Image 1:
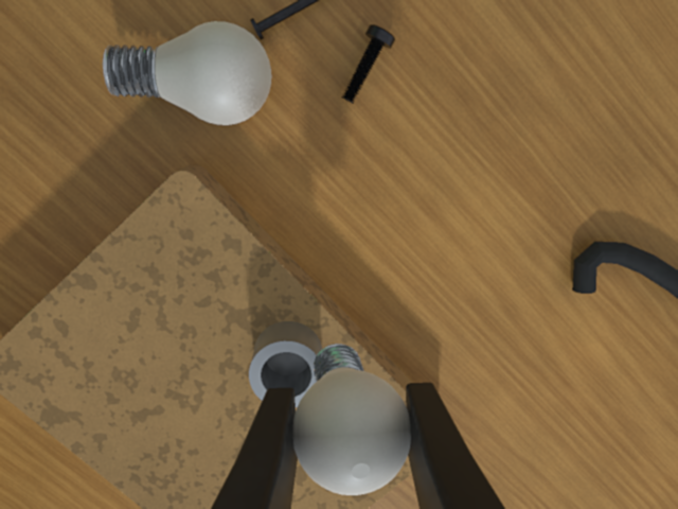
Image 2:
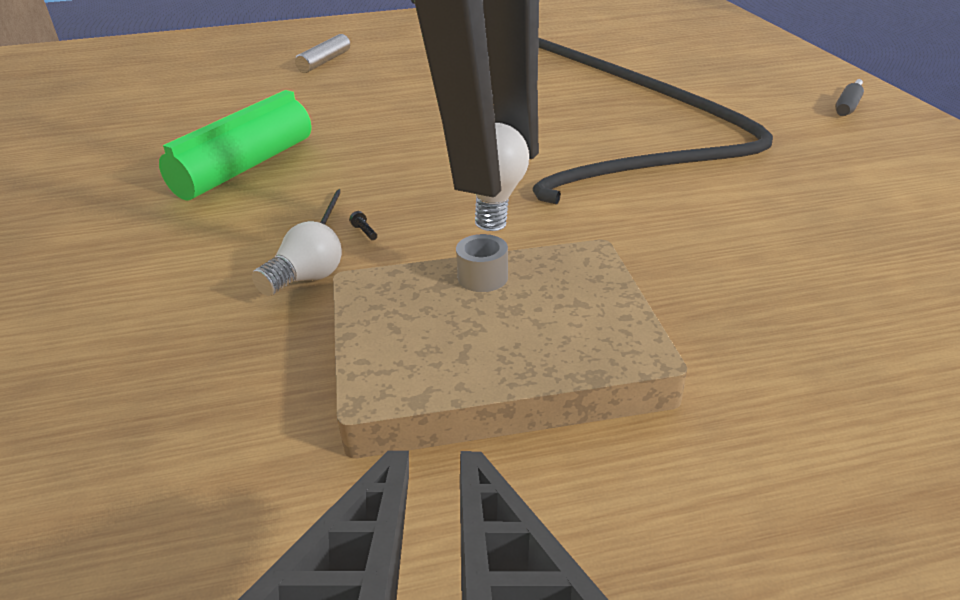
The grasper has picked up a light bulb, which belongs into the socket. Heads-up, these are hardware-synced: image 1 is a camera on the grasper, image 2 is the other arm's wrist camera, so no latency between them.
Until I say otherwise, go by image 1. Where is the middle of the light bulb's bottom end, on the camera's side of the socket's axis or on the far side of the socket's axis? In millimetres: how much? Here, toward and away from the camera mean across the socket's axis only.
camera's side, 4.1 mm
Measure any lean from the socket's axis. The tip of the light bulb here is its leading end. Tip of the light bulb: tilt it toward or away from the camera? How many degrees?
Away, 3°
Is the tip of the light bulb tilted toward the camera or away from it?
toward
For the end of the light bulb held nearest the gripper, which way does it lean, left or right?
right
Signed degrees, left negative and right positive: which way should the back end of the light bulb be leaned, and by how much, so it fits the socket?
-4°
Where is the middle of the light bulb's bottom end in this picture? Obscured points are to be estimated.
(336, 363)
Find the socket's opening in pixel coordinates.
(286, 375)
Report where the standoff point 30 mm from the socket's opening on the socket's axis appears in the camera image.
(279, 448)
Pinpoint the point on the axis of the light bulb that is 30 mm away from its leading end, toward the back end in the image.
(354, 442)
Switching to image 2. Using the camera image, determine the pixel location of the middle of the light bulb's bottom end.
(490, 223)
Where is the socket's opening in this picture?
(481, 247)
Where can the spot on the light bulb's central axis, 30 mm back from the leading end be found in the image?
(495, 147)
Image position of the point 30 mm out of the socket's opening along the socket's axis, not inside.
(479, 171)
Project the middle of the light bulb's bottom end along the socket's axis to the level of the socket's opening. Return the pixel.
(490, 229)
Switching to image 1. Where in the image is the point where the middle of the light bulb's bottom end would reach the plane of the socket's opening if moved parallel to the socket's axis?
(336, 359)
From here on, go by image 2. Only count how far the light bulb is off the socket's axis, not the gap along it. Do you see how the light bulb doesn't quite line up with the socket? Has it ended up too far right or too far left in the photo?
It's ended up too far right.
